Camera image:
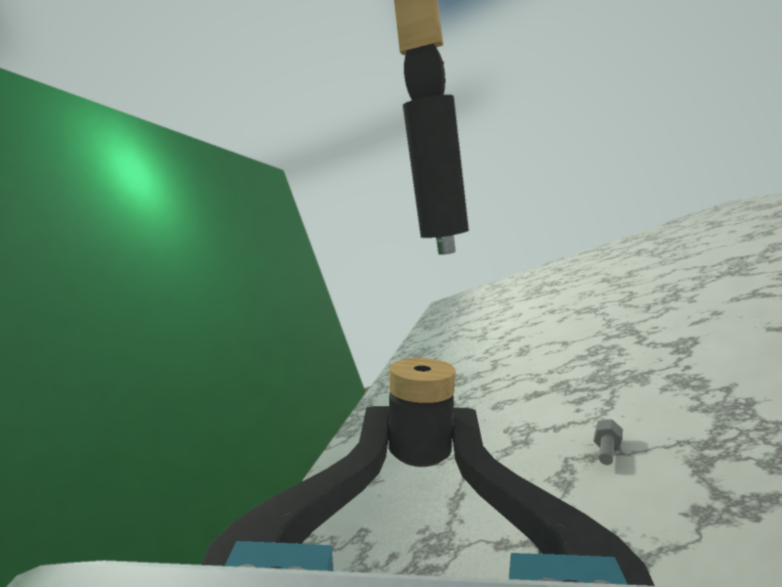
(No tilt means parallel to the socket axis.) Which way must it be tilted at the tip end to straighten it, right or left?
left
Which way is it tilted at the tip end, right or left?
right
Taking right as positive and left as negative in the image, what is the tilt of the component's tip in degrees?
9°
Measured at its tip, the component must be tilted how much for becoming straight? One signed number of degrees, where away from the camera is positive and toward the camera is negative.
-3°
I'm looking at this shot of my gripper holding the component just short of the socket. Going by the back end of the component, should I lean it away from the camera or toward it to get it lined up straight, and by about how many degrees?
Away from the camera, 3°
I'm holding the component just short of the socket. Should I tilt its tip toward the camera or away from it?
Toward the camera.
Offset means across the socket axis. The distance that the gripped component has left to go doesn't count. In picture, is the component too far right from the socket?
Yes
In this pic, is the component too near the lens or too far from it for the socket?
Too near
